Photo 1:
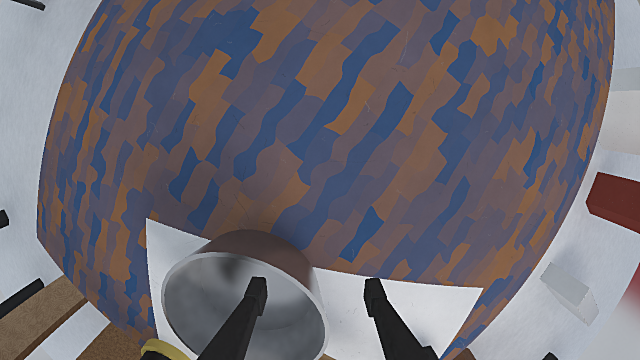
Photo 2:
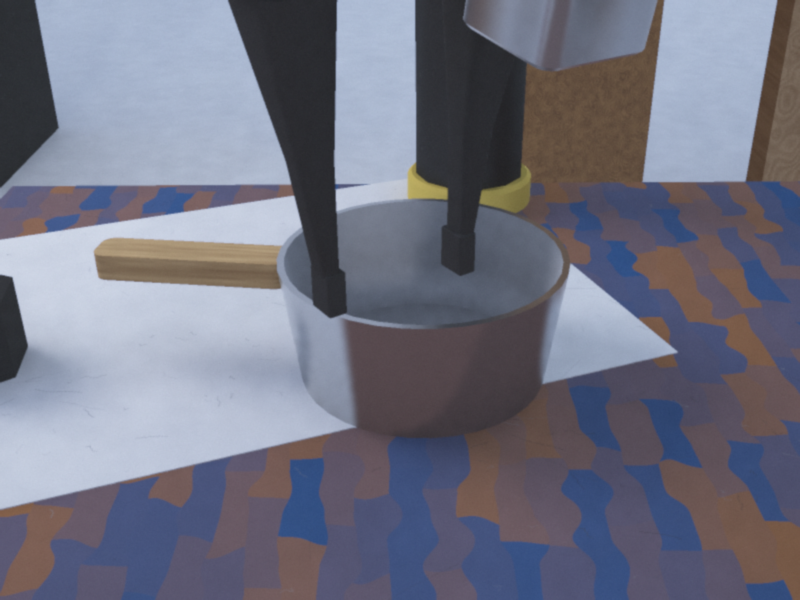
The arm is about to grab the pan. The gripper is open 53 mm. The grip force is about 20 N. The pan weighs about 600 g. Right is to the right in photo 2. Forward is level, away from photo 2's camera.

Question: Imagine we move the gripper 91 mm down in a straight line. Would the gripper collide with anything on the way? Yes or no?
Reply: Yes
